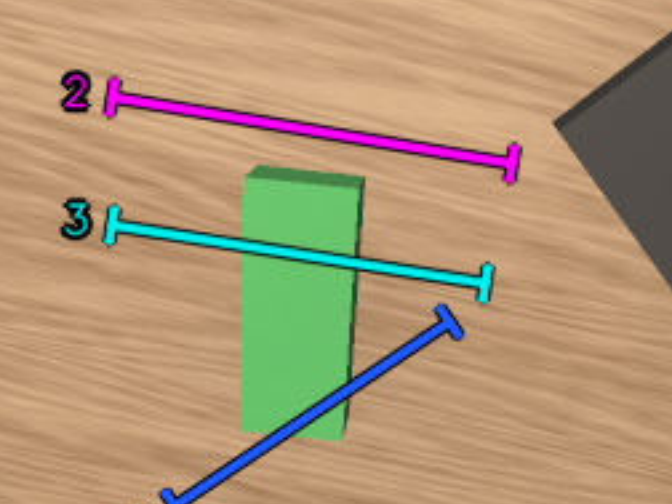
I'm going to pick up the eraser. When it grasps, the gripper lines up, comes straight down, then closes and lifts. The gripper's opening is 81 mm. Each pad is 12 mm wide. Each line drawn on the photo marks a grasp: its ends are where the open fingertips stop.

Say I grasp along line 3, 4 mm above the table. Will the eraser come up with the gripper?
Yes.
